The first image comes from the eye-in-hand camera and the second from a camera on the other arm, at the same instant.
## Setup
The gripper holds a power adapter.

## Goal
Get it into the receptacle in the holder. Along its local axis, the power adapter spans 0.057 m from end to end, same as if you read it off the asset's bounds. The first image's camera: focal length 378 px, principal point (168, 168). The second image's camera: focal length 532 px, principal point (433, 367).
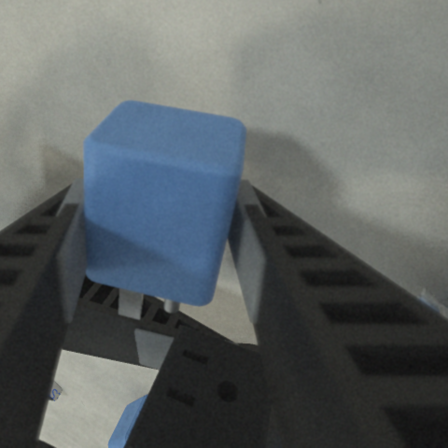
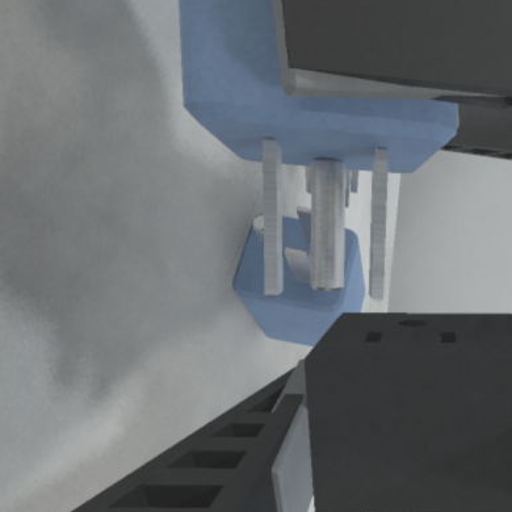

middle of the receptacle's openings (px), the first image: (206, 382)
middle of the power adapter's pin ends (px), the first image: (152, 302)
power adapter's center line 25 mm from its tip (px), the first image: (159, 238)
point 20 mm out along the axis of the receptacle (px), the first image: (213, 330)
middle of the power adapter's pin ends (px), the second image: (326, 293)
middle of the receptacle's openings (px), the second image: (412, 330)
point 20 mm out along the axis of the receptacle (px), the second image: (411, 214)
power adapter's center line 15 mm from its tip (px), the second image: (327, 178)
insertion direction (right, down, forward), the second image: [-0.01, 0.96, 0.30]
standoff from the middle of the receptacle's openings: 10.0 mm
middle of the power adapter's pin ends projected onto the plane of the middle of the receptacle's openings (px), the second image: (330, 363)
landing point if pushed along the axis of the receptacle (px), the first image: (151, 326)

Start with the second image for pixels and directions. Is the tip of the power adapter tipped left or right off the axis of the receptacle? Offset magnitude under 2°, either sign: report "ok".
left

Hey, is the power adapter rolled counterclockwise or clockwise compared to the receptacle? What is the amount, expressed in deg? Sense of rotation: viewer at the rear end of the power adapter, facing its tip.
10° counterclockwise

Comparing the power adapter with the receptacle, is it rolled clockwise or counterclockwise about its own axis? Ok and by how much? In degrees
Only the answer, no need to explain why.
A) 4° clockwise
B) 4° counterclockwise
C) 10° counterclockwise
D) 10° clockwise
C

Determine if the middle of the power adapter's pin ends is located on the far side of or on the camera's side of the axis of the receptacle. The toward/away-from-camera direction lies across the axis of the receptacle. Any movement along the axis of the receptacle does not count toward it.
camera's side

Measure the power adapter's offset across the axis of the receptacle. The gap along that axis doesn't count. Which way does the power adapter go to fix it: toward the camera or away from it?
Away from the camera, 19.7 mm.

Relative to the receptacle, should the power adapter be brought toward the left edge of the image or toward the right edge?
It should be brought toward the right edge.

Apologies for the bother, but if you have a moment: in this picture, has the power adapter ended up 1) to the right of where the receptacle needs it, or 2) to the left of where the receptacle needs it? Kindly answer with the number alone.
2

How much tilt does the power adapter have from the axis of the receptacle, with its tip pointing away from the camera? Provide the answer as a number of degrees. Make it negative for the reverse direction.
-4

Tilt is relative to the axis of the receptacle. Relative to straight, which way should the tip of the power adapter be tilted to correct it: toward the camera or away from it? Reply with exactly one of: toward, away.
away
